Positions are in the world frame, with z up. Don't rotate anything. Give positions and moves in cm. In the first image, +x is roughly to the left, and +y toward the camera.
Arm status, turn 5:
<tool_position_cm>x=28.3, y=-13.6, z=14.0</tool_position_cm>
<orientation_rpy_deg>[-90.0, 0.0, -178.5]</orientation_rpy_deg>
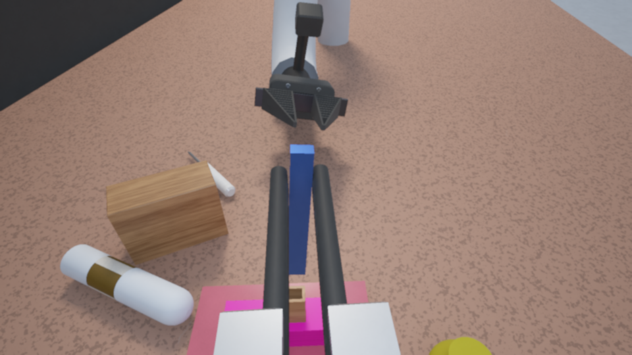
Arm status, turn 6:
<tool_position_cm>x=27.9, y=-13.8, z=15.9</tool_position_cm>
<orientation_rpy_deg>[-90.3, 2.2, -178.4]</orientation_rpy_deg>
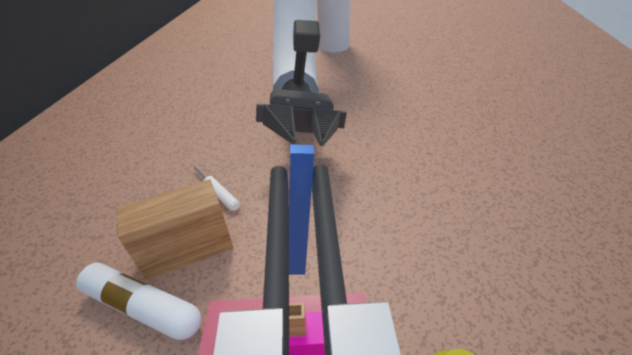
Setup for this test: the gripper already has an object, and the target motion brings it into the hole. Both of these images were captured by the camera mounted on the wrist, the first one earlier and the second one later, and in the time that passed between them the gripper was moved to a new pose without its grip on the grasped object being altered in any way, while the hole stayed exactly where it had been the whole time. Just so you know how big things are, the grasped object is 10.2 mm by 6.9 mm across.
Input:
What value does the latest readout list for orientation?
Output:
[-90.3, 2.2, -178.4]
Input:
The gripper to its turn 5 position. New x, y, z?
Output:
x=28.3, y=-13.6, z=14.0
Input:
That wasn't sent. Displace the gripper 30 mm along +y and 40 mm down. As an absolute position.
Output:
x=27.9, y=-10.8, z=11.9
